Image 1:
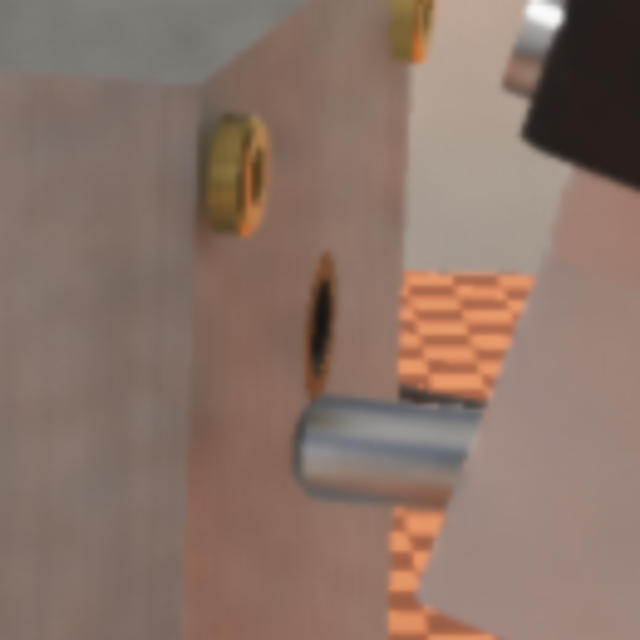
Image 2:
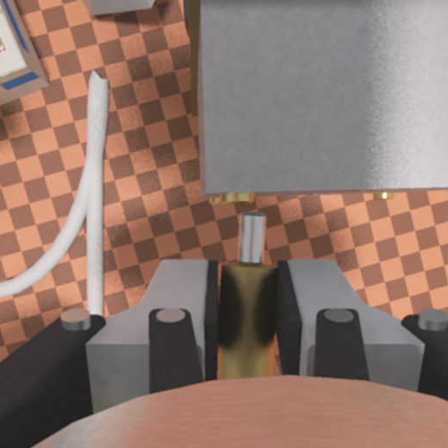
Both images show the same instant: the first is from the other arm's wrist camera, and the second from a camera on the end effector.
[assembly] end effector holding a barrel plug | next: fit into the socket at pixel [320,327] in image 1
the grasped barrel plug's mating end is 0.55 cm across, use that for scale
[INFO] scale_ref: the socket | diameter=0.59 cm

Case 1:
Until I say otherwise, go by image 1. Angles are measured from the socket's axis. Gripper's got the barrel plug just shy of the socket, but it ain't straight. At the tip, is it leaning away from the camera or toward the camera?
Away
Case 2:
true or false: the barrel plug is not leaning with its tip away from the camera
false
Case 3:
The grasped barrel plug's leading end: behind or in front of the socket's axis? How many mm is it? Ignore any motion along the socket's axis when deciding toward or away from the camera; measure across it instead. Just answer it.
21.9 mm in front
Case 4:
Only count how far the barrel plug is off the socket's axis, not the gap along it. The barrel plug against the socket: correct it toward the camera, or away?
away
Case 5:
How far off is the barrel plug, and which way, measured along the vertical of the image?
6.5 mm toward the bottom
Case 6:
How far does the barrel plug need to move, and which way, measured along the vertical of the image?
6.5 mm toward the top
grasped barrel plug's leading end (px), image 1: [302, 445]
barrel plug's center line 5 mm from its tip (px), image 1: [395, 454]
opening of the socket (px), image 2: [362, 191]
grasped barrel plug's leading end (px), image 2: [253, 212]
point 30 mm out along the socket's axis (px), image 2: [363, 332]
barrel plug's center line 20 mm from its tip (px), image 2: [247, 307]
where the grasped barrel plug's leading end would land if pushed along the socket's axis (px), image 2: [252, 193]
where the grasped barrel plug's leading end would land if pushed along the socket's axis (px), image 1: [232, 438]
